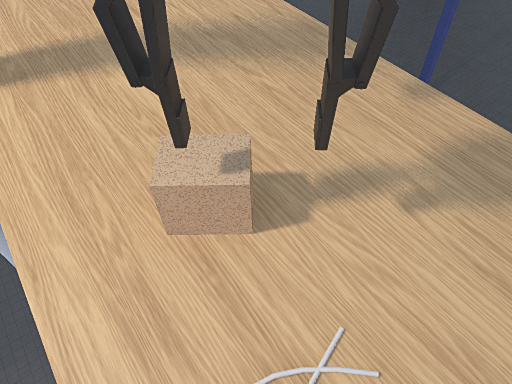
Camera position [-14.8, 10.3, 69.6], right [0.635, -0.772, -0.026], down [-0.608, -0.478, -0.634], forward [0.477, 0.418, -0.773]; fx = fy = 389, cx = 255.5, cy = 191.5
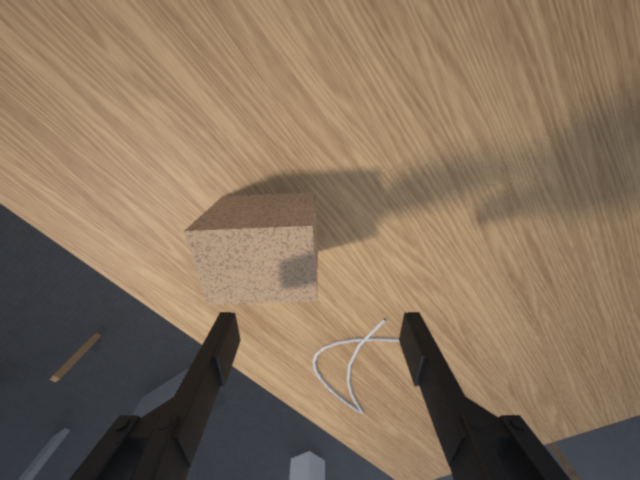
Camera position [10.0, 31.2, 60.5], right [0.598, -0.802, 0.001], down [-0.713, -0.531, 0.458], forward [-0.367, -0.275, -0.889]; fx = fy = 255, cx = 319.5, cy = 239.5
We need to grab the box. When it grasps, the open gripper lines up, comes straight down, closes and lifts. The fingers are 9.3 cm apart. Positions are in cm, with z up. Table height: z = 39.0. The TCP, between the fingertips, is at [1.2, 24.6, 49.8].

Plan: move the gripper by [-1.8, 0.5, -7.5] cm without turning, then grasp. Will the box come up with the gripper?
No.

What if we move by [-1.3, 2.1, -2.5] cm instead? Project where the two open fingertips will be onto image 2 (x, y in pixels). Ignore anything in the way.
[210, 294] and [352, 294]

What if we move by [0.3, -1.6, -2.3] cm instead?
[272, 308] and [411, 308]
